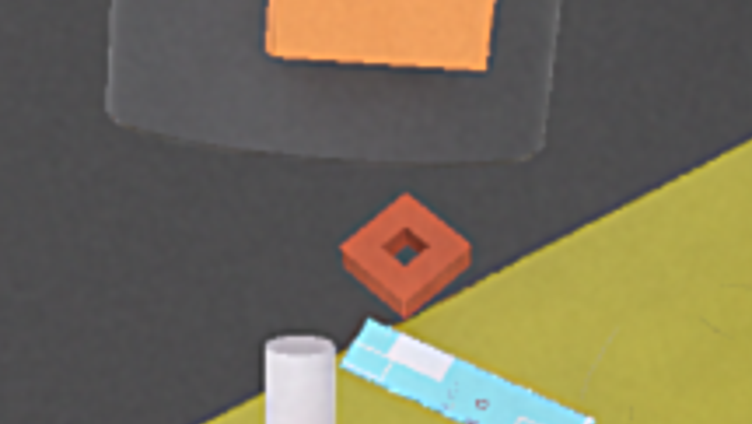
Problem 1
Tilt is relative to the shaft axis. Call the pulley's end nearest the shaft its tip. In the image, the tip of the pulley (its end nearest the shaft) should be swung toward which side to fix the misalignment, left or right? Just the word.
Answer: right

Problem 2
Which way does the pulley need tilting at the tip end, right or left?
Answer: Right

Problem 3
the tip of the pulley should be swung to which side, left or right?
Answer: right

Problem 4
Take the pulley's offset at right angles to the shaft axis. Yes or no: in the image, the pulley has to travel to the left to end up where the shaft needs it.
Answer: Yes

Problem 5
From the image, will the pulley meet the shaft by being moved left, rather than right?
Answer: Yes

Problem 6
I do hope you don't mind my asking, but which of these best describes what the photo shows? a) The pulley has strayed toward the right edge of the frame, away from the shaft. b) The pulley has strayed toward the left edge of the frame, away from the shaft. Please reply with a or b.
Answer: a
